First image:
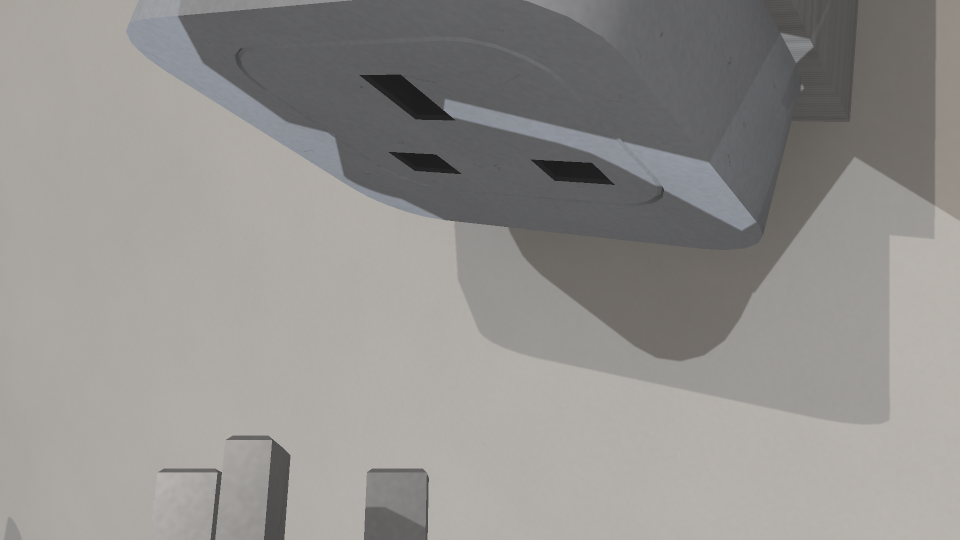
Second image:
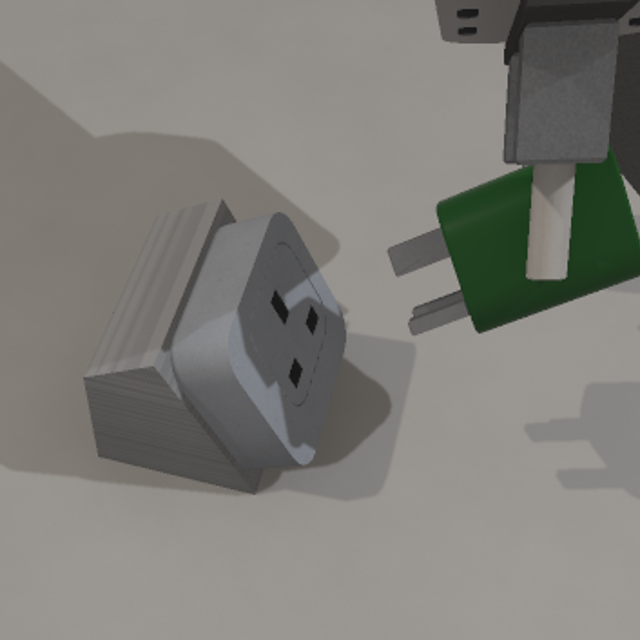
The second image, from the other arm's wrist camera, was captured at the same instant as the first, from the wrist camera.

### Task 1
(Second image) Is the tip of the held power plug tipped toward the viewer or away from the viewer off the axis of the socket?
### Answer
Toward

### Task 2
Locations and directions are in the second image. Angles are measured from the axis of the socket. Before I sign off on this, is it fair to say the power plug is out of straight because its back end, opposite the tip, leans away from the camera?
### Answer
Yes

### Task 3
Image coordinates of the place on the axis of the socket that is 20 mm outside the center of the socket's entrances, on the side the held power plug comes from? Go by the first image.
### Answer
[392, 300]

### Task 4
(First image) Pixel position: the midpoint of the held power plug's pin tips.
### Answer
[277, 456]

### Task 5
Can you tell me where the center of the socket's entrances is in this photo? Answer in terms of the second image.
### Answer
[290, 324]

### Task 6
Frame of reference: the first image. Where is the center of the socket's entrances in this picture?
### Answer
[449, 131]

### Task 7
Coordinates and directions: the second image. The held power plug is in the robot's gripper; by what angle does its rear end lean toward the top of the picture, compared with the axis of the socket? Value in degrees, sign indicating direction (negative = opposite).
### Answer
+11

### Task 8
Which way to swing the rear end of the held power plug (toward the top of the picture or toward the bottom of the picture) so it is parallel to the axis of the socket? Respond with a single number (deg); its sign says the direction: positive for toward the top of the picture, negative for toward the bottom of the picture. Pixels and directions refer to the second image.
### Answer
-11

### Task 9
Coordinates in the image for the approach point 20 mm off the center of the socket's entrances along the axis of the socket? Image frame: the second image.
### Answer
[350, 314]

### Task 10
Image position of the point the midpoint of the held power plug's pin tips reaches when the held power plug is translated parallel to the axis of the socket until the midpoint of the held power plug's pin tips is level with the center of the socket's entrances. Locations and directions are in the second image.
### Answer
[279, 311]

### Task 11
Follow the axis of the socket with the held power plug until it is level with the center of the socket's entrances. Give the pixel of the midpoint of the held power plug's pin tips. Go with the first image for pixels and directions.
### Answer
[401, 100]

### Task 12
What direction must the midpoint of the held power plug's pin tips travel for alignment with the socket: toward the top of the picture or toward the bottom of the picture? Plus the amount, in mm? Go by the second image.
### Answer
Down, 4 mm

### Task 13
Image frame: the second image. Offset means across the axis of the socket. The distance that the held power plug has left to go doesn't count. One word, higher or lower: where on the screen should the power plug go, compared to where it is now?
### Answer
lower

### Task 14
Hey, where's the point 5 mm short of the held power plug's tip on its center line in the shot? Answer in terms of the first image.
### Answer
[273, 508]

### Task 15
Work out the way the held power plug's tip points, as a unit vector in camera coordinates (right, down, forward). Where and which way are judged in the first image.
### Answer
[0.00, -0.93, 0.36]

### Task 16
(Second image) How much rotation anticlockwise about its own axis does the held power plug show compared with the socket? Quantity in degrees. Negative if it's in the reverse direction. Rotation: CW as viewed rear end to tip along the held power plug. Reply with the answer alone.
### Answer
-33

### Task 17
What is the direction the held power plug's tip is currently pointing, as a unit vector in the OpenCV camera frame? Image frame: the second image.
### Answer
[-0.90, 0.29, 0.31]

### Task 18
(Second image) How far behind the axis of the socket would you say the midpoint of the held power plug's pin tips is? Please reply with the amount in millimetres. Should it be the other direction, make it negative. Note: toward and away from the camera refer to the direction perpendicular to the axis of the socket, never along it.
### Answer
-6

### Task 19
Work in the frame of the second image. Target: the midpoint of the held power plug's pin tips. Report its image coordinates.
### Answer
[400, 289]

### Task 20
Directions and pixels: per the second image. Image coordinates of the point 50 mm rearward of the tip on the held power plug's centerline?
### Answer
[584, 218]

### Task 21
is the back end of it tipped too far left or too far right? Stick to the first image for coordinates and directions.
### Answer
right
